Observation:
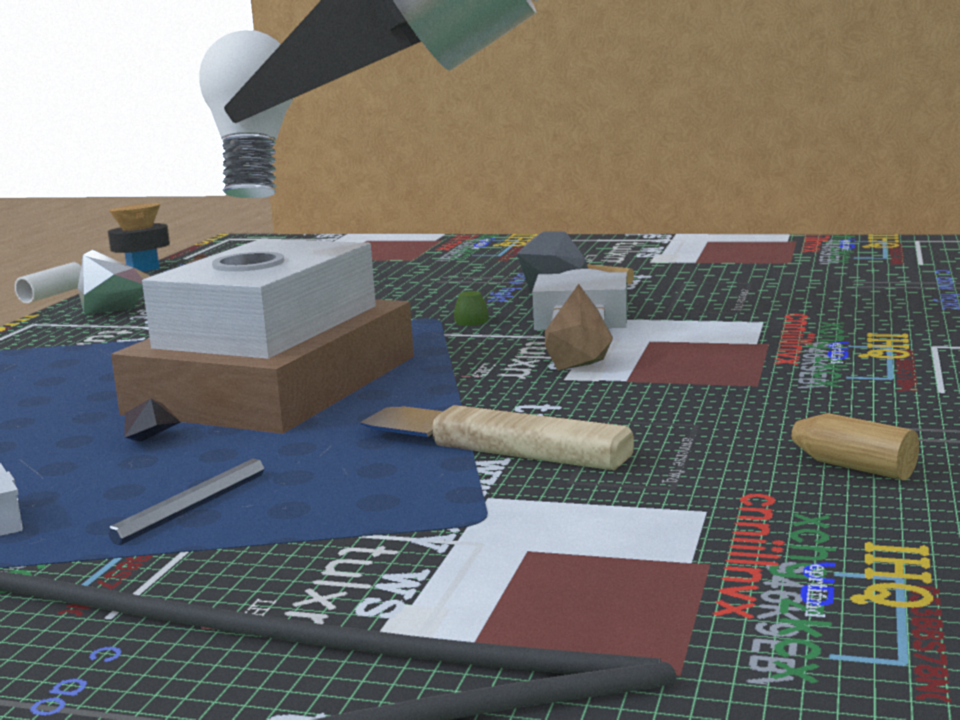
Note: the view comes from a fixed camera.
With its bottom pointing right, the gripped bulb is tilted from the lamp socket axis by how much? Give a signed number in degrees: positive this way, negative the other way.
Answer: -5
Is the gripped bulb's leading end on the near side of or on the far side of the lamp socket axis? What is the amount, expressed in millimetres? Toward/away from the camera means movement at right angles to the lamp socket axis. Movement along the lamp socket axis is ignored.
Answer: Hard to tell from this view: somewhere between 1.0 mm to the near side and 10.0 mm to the far side. I'd look again from closer, or from another side.
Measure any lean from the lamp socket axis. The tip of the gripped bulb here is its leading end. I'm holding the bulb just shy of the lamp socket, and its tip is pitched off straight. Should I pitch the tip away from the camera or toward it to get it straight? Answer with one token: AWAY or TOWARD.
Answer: AWAY
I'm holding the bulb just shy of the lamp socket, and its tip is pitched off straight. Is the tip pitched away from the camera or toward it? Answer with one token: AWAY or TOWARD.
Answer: TOWARD
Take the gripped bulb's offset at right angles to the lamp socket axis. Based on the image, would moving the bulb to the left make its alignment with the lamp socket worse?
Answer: No
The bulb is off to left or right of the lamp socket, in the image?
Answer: Right
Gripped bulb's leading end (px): (249, 193)
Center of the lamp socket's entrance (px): (248, 259)
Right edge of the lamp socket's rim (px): (276, 256)
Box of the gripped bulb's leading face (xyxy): [224, 187, 274, 198]
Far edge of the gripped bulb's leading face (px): (249, 198)
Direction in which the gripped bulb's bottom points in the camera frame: [0.03, 1.00, -0.08]
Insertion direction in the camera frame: [0.06, 0.96, 0.28]
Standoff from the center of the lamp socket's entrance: 30.7 mm
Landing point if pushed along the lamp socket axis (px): (256, 256)
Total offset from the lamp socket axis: 6.2 mm
